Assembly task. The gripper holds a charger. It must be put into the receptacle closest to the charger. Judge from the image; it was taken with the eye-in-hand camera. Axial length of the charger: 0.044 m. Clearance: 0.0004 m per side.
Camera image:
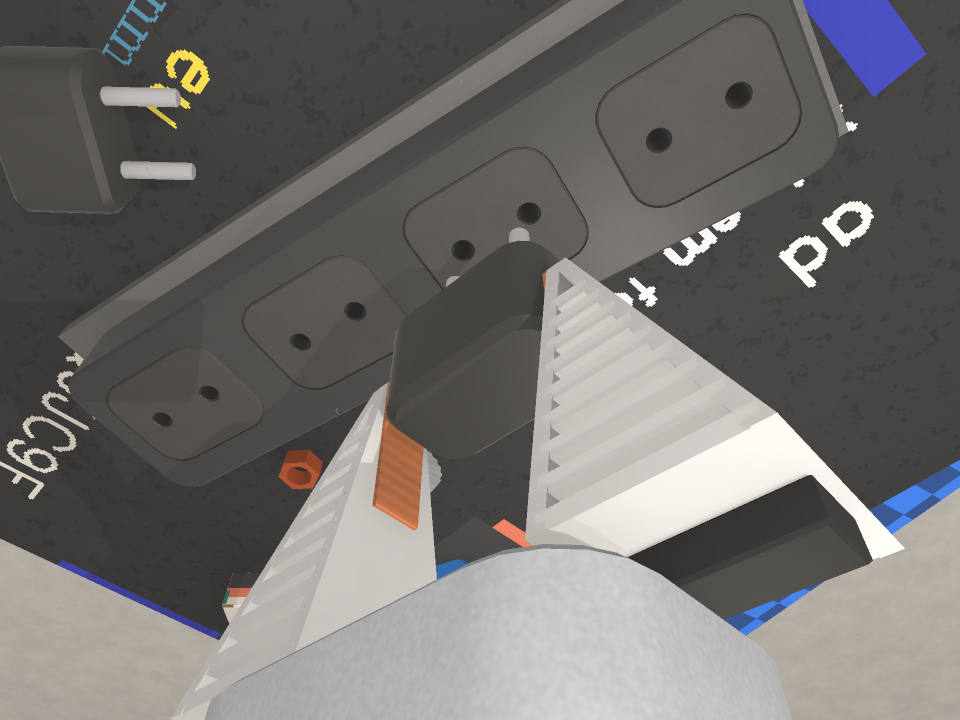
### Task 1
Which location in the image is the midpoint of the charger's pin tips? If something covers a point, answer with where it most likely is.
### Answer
(486, 259)
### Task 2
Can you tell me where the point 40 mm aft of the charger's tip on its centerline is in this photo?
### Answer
(487, 385)
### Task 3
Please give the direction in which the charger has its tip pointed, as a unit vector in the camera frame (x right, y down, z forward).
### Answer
[0.00, -0.68, 0.73]
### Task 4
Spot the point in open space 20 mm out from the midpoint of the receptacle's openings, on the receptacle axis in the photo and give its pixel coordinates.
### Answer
(495, 272)
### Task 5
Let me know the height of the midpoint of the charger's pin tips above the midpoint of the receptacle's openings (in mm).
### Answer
19.6 mm
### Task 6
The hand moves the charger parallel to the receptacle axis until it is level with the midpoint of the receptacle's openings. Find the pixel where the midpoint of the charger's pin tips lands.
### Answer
(487, 220)
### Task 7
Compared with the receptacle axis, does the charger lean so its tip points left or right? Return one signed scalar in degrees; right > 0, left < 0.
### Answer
-1
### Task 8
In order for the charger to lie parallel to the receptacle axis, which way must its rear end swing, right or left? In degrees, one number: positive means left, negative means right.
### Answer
1
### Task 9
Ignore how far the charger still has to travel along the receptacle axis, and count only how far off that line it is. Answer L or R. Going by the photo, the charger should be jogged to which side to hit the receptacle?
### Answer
R
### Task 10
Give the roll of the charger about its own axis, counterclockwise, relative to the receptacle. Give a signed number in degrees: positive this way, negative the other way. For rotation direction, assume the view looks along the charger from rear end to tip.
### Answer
10
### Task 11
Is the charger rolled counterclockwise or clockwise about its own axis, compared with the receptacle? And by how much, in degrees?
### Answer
counterclockwise, 10 degrees
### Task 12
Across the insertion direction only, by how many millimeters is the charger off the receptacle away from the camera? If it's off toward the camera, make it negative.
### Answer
-3.2 mm
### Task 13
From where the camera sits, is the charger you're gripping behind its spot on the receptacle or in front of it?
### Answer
In front
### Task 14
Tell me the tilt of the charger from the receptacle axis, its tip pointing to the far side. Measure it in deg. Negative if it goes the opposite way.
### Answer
-7
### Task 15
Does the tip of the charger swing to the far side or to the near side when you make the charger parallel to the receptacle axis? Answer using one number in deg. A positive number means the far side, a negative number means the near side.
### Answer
7
